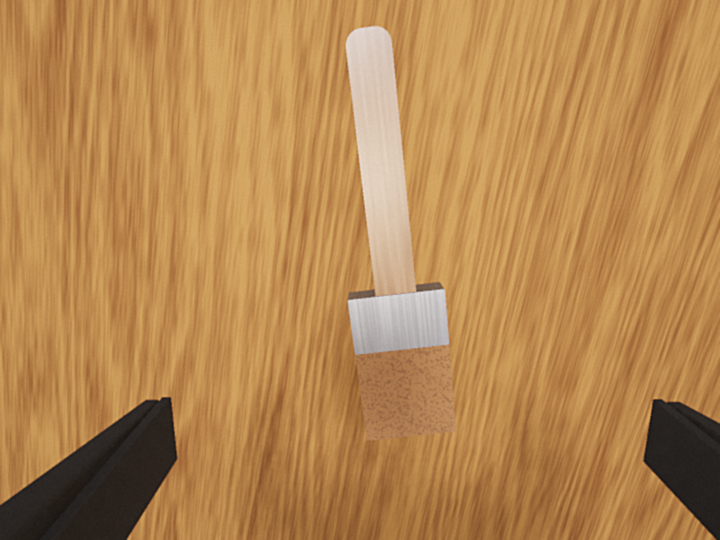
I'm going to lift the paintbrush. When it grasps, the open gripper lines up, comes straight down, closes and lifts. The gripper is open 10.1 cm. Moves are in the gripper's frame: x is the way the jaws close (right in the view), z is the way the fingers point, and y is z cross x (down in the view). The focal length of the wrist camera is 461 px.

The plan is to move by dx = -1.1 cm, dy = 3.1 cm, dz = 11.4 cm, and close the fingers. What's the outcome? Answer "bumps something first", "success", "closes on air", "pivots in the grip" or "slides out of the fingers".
success

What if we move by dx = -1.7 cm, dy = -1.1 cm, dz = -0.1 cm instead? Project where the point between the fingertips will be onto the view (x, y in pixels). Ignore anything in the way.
[330, 383]

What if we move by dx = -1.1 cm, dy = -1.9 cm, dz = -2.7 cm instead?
[355, 417]

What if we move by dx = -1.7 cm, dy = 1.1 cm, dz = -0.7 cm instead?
[329, 498]
